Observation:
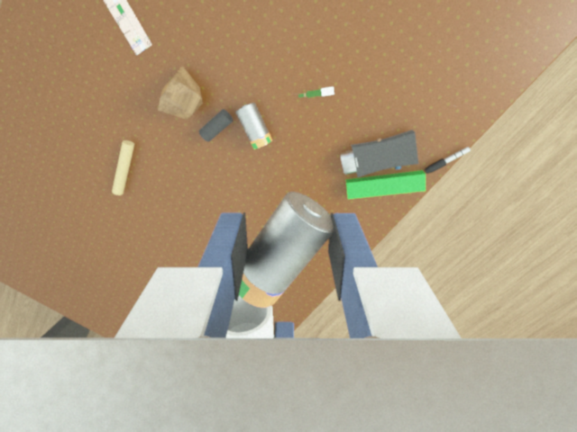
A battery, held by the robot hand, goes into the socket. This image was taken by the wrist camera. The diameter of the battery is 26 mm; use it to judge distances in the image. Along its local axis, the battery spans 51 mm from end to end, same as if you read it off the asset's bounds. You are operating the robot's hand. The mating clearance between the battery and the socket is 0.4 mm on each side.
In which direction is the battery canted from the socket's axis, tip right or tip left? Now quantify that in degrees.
left, 32.5°
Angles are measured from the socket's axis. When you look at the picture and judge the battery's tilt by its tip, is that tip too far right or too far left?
The tip is too far left.
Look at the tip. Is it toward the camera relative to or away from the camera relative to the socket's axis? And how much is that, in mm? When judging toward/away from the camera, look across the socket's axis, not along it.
toward, 1.8 mm
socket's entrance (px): (242, 311)
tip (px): (254, 285)
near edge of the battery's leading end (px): (255, 306)
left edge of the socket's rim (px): (216, 314)
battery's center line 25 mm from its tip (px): (280, 250)
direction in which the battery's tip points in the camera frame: [-0.54, 0.73, 0.41]
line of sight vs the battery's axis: 51.6°
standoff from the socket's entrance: 18.3 mm
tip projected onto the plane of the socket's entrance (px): (256, 311)
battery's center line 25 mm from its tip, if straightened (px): (250, 244)
